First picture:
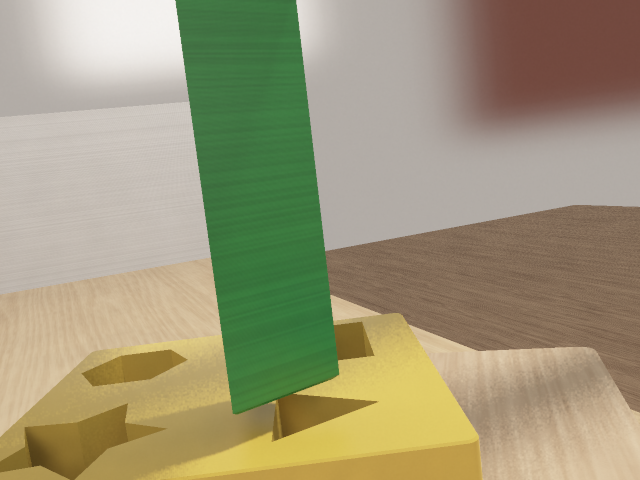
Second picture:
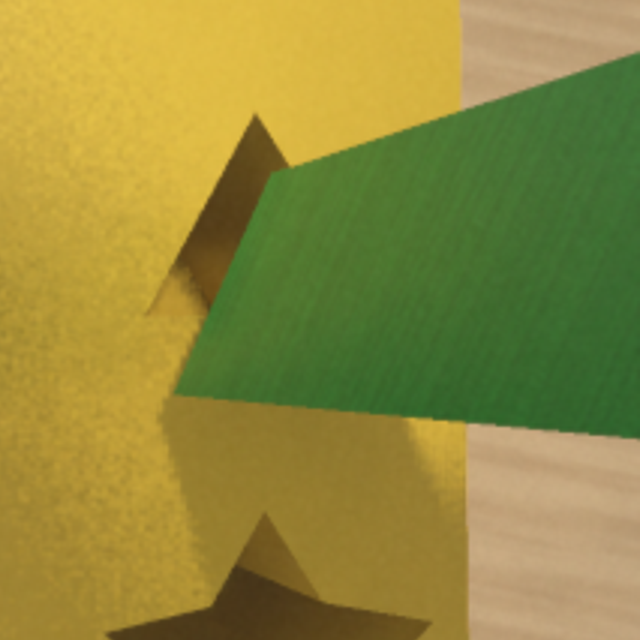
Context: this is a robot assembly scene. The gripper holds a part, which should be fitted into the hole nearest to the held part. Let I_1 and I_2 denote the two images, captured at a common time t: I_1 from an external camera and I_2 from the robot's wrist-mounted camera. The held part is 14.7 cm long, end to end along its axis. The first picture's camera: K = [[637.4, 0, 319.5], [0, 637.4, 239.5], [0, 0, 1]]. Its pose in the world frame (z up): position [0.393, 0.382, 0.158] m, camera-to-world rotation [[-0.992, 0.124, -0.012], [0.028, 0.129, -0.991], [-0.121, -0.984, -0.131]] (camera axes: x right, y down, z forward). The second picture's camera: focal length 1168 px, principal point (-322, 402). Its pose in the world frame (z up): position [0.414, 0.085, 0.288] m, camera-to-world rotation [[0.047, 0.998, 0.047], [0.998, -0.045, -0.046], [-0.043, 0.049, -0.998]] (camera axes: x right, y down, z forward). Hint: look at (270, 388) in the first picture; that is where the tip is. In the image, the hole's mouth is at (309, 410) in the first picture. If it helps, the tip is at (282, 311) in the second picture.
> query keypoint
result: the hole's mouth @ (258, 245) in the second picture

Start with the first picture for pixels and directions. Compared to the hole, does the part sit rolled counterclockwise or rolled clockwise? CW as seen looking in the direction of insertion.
Counterclockwise
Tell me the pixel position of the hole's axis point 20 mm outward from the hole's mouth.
(302, 352)
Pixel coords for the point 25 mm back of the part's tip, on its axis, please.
(260, 315)
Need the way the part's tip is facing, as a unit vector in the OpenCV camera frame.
[0.11, 0.98, 0.13]
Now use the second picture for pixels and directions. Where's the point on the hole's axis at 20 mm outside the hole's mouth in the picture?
(314, 235)
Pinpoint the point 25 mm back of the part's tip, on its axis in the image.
(362, 305)
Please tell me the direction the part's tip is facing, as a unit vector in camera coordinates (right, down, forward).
[0.04, -0.04, 1.00]
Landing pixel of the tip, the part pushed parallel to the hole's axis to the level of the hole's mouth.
(258, 313)
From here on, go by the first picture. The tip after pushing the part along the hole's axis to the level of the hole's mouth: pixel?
(273, 414)
